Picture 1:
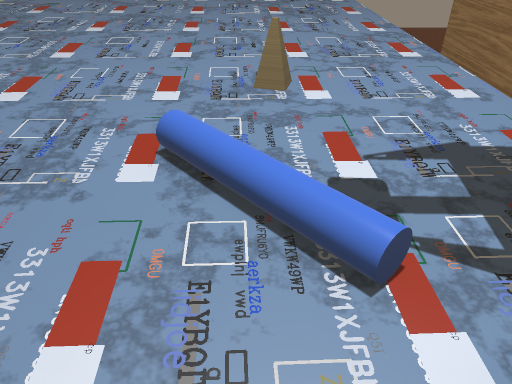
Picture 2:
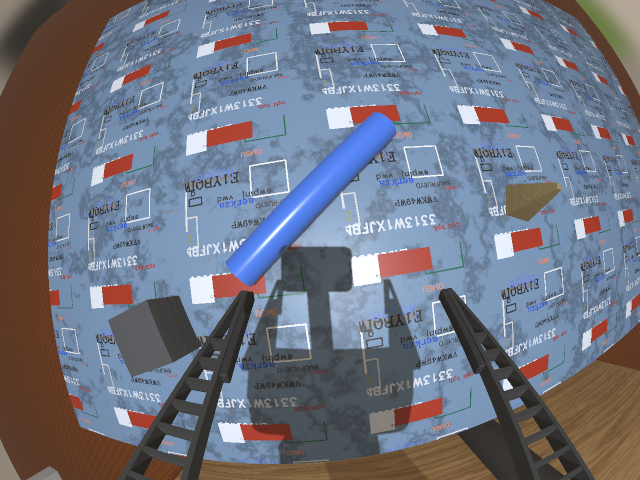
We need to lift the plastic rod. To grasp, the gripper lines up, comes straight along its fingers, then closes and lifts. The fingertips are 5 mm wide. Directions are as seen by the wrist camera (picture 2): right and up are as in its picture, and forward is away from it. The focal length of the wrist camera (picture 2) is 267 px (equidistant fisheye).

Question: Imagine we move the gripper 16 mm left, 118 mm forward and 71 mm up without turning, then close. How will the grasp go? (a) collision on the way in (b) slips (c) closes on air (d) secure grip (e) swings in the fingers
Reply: b
